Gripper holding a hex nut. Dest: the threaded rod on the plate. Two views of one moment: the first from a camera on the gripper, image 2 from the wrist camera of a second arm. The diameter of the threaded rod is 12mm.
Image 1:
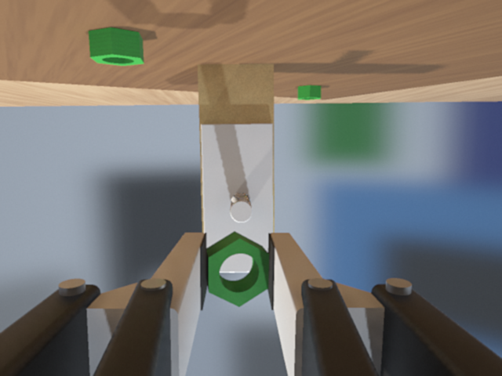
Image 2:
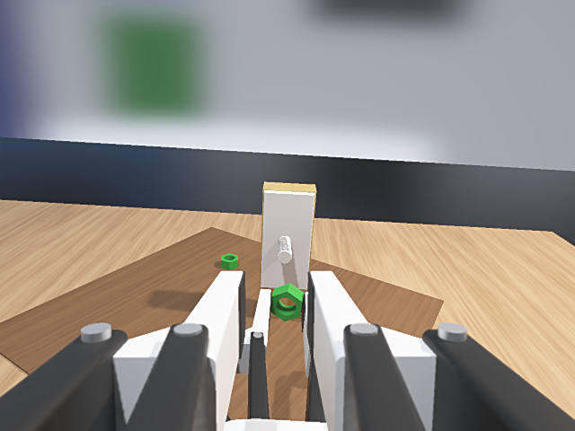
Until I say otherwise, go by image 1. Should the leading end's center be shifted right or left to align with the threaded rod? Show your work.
Leading end at [234, 262], threaded rod at [241, 211]
Gap along the axis ≈ 64.6 mm
Pushed straight on, it lands at [235, 219]
Its miss has a component of 5.6 px left
Scale that way ≈ 1.93 px/mm
Offset = 5.6 / 1.93 = 2.9 mm
Answer: right

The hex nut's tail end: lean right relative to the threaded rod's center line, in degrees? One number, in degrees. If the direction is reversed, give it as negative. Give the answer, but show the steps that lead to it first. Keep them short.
Leading end at [234, 262]
10 mm back along its center line: [239, 273]
If it were straight, that would be at [234, 273]
The difference has a component of 5.4 px right
At about 3.2 px/mm, that's 5.4 / 3.2 = 1.7 mm
Its tail end leans asin(1.7 / 10) = 10° that way, so its leading end points left
Answer: 10

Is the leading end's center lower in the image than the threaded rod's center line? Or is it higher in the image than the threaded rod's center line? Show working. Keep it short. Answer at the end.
Leading end at [234, 262], threaded rod at [241, 211]
Gap along the axis ≈ 64.6 mm
Pushed straight on, it lands at [235, 219]
Its miss has a component of 8.0 px down in the image
Scale that way ≈ 1.89 px/mm
Offset = 8.0 / 1.89 = 4.2 mm
Answer: lower
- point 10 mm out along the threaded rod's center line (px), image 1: [241, 215]
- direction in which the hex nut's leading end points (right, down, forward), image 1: [-0.19, -0.11, 0.98]
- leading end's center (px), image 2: [288, 297]
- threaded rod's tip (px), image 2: [284, 257]
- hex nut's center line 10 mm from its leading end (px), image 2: [286, 306]
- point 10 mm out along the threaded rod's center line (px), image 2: [284, 263]
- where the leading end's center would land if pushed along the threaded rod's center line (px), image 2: [288, 252]

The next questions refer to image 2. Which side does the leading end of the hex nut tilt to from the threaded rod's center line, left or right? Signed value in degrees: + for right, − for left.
10

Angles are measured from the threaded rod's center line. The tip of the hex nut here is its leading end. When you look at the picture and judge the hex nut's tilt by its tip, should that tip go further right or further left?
The tip should go further left.
